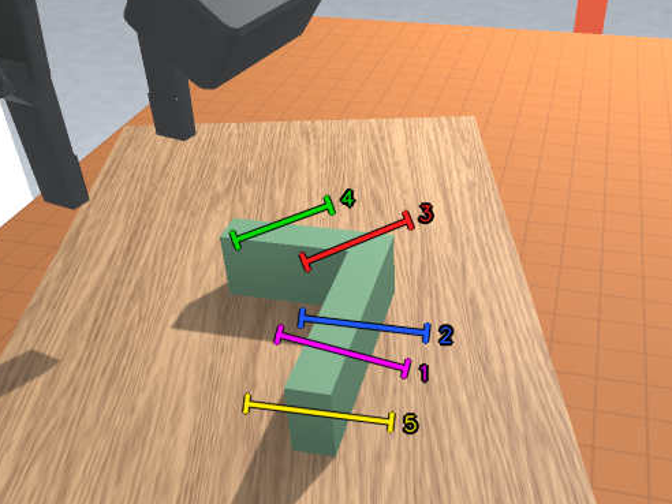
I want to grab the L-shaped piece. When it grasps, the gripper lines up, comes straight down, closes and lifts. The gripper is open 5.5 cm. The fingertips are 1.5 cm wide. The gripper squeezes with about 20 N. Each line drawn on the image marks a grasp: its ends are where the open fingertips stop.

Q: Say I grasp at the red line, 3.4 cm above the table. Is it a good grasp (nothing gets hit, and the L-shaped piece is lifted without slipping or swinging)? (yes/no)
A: no
